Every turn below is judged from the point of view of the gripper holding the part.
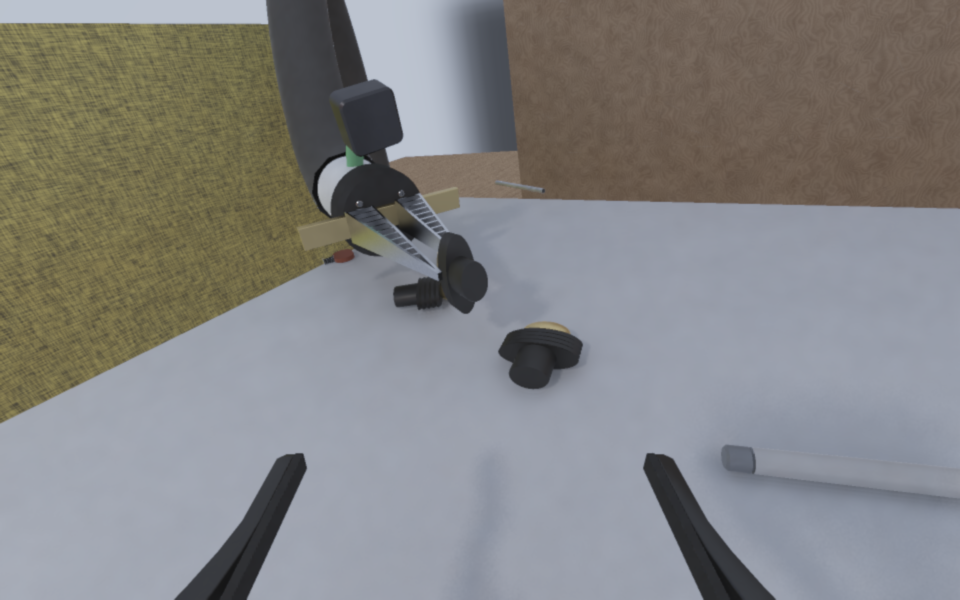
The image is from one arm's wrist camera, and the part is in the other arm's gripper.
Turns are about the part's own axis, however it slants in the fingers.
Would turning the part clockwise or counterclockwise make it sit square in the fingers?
Clockwise
